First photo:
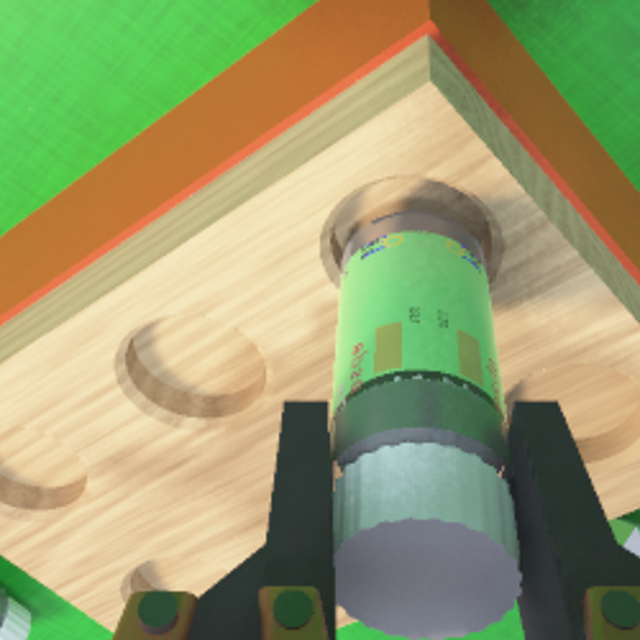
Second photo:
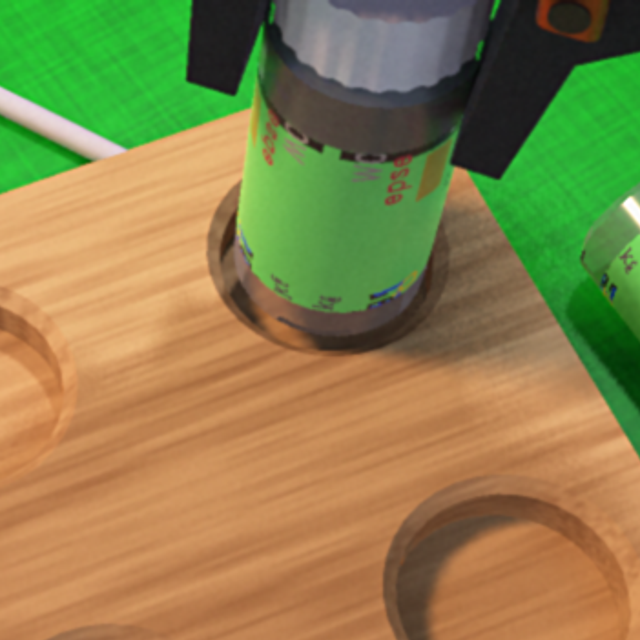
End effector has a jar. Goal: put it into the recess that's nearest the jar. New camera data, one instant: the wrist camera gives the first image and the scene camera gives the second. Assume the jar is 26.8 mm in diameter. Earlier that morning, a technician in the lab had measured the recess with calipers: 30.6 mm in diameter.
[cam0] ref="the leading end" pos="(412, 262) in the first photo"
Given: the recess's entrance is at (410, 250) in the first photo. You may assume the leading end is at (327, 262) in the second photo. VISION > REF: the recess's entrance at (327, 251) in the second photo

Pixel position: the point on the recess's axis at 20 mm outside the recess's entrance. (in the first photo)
(411, 323)
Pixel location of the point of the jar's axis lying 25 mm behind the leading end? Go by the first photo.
(415, 355)
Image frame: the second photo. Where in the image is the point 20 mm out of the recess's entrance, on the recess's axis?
(342, 170)
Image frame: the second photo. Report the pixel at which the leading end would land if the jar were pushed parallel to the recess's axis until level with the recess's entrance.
(327, 265)
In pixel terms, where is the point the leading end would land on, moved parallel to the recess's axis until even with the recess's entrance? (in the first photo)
(412, 260)
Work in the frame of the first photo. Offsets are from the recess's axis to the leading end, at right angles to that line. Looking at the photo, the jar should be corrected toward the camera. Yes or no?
Yes
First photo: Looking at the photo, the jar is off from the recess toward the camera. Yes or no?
No
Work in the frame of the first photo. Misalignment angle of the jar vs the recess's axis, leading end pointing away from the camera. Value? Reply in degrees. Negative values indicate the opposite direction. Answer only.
1.2
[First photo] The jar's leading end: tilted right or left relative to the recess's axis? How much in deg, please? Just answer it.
0.5 deg left
